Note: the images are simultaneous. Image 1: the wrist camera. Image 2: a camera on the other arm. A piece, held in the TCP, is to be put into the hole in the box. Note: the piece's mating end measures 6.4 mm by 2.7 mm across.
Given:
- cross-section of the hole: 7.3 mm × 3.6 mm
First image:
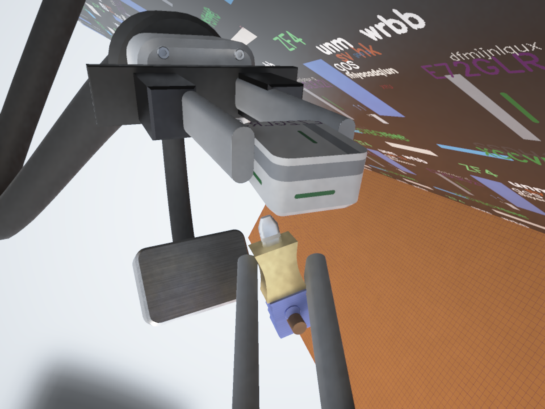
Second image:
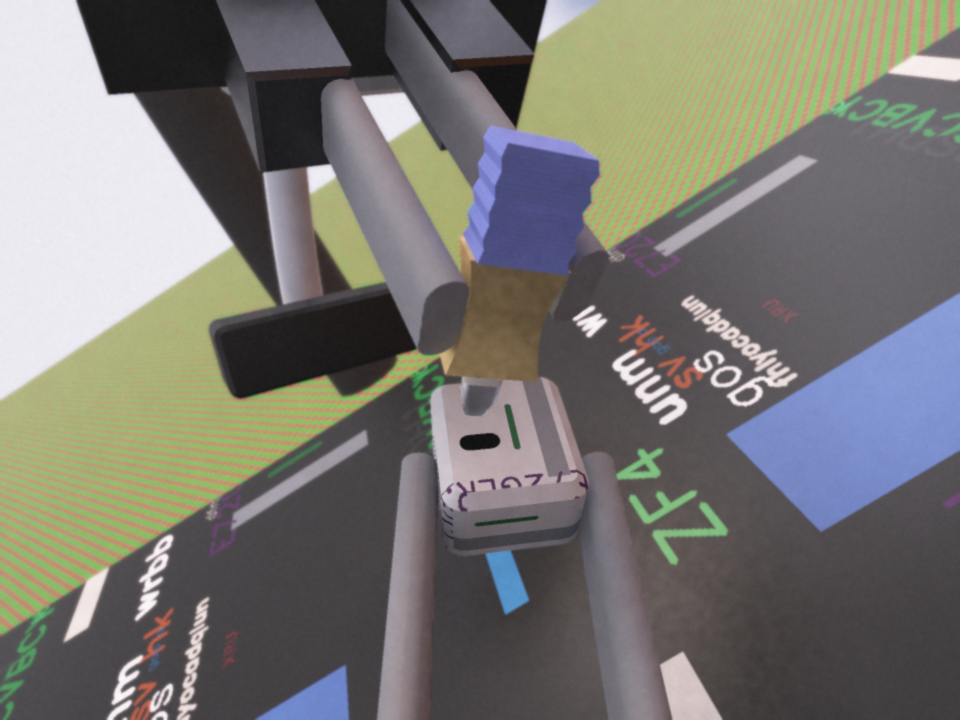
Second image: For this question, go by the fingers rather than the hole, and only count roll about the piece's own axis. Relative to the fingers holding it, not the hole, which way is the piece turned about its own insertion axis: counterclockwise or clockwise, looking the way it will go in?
Clockwise
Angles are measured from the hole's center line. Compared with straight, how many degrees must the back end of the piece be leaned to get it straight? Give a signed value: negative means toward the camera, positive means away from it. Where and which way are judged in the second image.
-13°
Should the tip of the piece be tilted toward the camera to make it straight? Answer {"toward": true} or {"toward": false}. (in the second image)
{"toward": false}
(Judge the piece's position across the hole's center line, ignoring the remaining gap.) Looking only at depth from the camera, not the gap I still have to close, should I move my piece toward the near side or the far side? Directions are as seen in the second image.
Toward the far side.
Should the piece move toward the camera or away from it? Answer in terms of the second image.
away
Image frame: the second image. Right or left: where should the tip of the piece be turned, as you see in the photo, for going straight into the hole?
right
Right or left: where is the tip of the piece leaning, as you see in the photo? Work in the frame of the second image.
left
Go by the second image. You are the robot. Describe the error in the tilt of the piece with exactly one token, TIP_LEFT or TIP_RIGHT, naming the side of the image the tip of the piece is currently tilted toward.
TIP_LEFT
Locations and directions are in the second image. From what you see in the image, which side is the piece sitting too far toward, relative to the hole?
The left
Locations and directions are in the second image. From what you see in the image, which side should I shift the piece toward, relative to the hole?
The right
